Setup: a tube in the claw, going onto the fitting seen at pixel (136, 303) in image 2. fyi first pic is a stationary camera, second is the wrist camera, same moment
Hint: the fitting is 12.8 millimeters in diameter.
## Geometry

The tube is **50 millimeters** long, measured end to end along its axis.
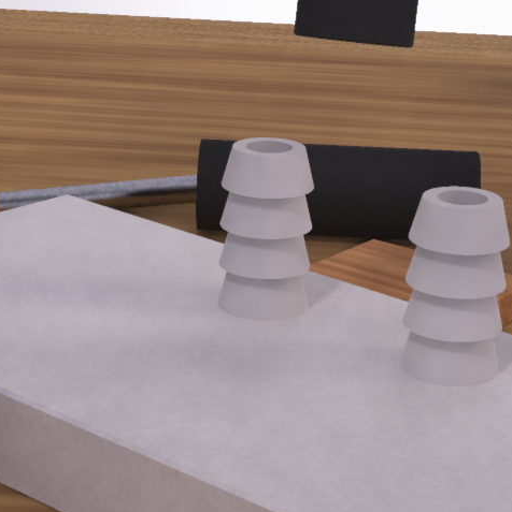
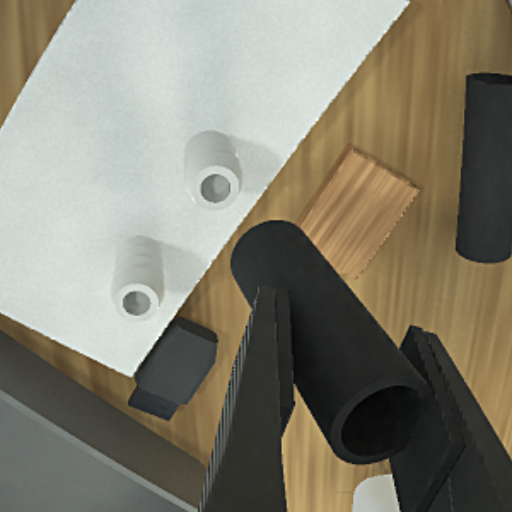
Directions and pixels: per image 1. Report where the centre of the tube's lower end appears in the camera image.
(353, 41)

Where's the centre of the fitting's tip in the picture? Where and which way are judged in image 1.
(462, 197)

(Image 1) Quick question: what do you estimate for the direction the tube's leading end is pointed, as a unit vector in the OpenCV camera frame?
[-0.11, 0.98, 0.17]

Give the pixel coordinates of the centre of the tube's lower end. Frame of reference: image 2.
(270, 257)

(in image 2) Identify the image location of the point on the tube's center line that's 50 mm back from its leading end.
(381, 420)

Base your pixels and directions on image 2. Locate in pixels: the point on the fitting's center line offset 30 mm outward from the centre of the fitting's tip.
(132, 382)

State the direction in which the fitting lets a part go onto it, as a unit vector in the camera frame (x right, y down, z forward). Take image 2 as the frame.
[-0.17, -0.52, 0.84]

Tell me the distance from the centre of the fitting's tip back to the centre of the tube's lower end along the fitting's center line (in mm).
13.2 mm

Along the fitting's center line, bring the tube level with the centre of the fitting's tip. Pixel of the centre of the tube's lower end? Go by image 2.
(262, 230)

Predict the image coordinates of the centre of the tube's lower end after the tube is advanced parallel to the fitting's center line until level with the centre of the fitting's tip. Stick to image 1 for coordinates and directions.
(347, 133)

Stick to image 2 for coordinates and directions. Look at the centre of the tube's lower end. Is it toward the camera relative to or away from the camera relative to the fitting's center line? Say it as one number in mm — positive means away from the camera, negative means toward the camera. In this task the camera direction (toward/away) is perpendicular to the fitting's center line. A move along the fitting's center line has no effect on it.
-14.8

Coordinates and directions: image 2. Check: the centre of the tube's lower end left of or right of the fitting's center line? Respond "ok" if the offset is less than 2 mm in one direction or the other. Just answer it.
right

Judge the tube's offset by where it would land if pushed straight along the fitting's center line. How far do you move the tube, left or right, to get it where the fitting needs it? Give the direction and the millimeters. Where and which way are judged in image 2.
29.1 mm left

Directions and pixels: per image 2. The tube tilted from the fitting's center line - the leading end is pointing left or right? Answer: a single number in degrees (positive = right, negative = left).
-10.7
